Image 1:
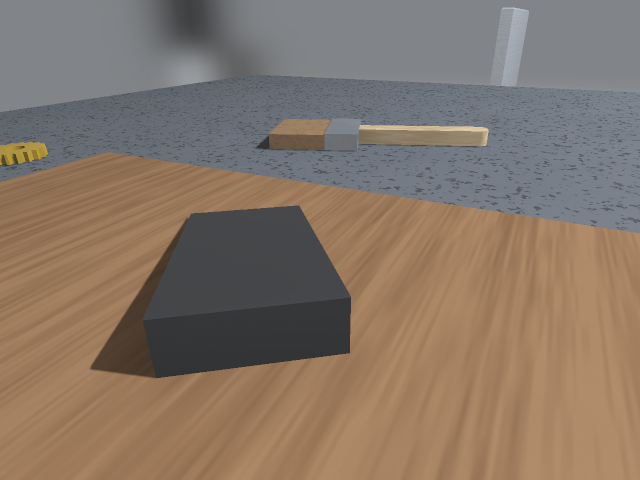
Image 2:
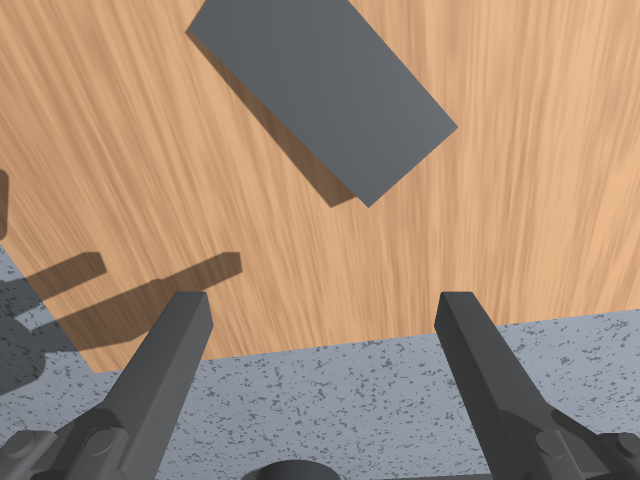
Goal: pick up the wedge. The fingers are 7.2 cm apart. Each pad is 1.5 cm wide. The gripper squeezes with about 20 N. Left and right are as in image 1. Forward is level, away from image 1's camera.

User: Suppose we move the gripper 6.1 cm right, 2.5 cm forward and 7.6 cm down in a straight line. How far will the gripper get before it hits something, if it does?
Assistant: All the way
